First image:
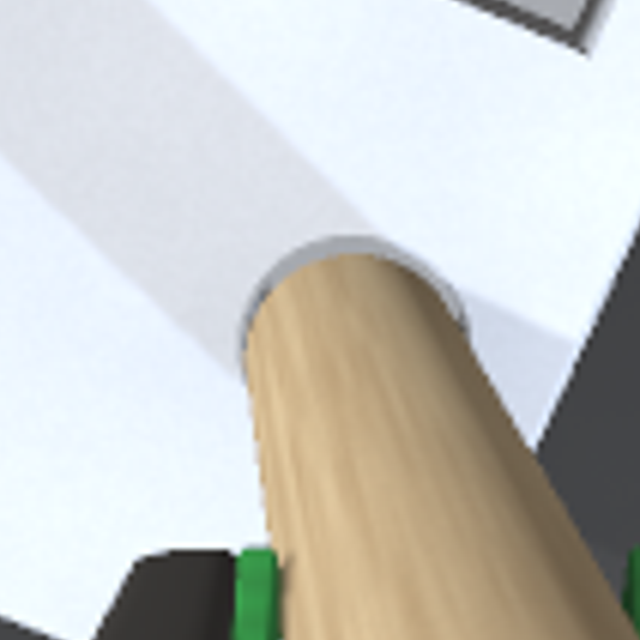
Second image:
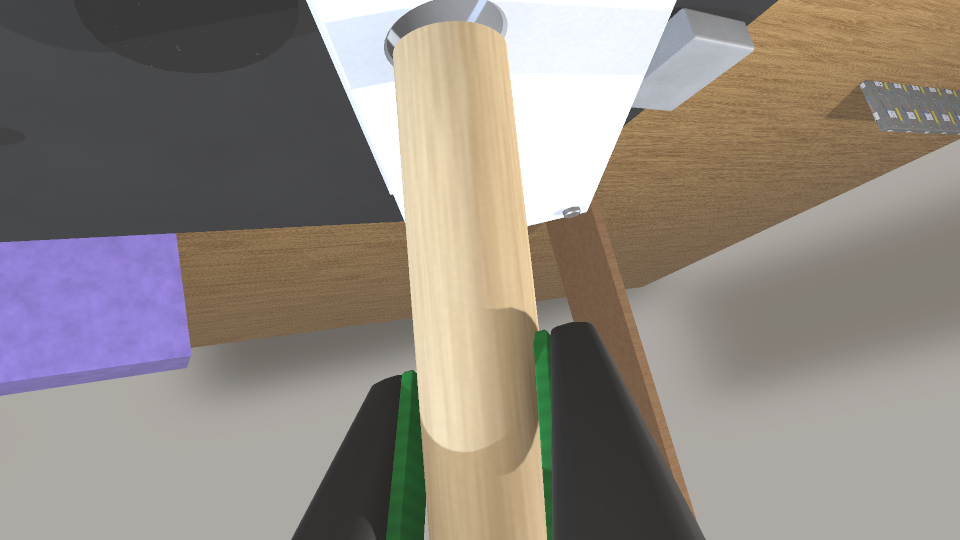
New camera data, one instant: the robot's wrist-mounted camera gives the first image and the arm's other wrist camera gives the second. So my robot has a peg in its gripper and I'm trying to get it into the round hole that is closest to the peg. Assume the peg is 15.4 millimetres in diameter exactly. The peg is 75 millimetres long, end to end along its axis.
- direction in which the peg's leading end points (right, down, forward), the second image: [-0.09, -0.98, 0.19]
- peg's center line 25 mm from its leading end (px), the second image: (467, 233)
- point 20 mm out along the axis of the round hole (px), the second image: (481, 173)

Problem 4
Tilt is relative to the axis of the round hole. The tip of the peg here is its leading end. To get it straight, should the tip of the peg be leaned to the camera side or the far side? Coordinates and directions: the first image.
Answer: Lean it 2° to the camera side.
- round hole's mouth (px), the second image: (446, 39)
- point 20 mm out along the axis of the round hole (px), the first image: (336, 446)
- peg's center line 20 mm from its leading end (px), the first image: (386, 457)
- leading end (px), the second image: (450, 54)
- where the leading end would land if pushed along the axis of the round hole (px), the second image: (446, 39)
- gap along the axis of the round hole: 2.3 mm
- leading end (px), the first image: (353, 358)
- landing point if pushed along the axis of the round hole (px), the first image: (354, 349)
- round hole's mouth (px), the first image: (354, 349)
